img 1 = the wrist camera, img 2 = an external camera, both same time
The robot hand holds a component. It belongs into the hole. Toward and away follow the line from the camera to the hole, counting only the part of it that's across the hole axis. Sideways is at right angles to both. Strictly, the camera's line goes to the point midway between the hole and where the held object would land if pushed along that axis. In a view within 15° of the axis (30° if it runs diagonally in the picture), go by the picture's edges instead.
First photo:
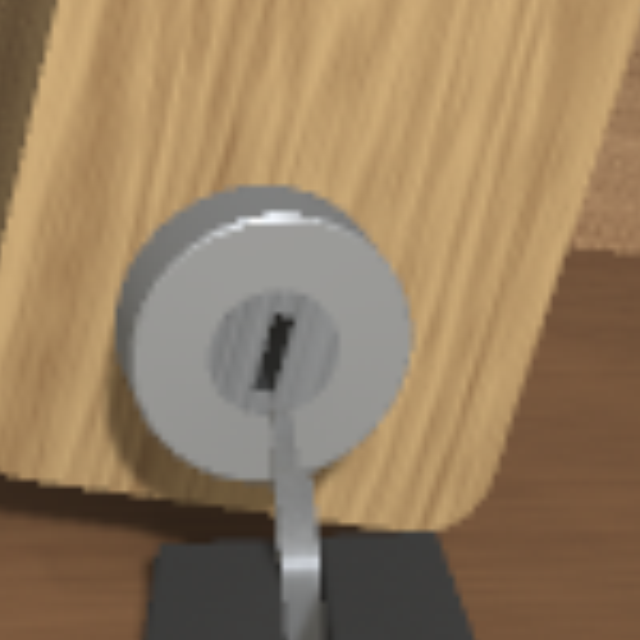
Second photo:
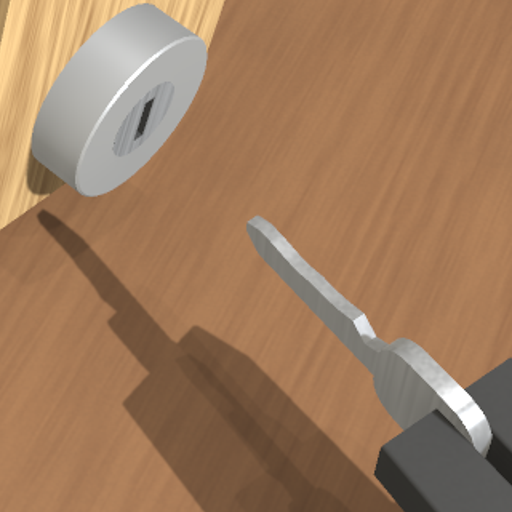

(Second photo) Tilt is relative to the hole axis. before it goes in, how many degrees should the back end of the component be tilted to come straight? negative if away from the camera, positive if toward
-7.8°
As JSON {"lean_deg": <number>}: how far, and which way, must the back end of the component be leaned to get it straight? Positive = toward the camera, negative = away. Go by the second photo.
{"lean_deg": -7.8}
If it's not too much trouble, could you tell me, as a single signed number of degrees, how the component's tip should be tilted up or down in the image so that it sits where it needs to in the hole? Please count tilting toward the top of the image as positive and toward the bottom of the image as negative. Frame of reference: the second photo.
-8.7°
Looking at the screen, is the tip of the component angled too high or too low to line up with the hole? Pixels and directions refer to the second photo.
Too high
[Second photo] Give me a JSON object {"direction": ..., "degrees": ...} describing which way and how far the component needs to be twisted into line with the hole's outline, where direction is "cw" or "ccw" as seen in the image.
{"direction": "cw", "degrees": 17.1}
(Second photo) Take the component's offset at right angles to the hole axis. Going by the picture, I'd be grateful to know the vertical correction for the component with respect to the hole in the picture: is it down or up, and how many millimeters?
Up, 2.8 mm
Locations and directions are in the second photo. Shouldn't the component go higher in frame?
Yes
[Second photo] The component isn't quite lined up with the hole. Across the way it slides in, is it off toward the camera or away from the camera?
toward
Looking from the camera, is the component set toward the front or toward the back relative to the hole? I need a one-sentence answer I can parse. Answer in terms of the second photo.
It is set toward the front.
